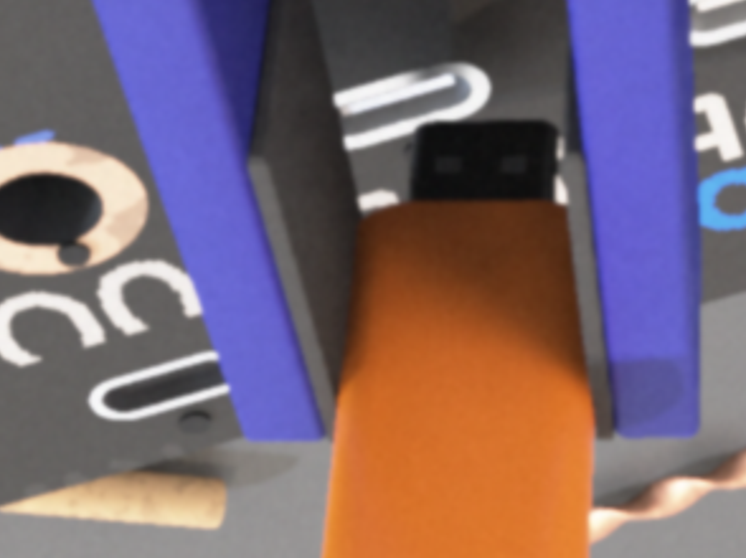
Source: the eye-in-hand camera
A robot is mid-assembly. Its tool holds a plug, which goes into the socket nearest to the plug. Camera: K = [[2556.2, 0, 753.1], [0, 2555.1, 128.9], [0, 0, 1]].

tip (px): (486,129)
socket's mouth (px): (398,105)
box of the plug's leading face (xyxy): [413, 116, 559, 143]
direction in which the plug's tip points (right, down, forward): [-0.01, -0.81, 0.59]
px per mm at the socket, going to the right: 17.6
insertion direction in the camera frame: [-0.20, -0.75, 0.64]
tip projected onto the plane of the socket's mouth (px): (479,90)
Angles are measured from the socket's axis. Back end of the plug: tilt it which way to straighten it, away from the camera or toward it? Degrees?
Toward the camera, 4°
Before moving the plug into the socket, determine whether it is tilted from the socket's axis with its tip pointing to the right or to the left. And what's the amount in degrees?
11° right
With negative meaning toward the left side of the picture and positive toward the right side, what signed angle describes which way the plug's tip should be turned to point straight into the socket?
-11°
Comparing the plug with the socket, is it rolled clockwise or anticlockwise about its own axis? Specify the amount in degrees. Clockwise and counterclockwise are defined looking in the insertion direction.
11° clockwise
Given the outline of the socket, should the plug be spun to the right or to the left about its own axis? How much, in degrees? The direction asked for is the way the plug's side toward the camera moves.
11° left
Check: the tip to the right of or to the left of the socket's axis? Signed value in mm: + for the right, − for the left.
4.7
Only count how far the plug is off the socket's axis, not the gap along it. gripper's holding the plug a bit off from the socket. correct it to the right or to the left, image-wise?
to the left
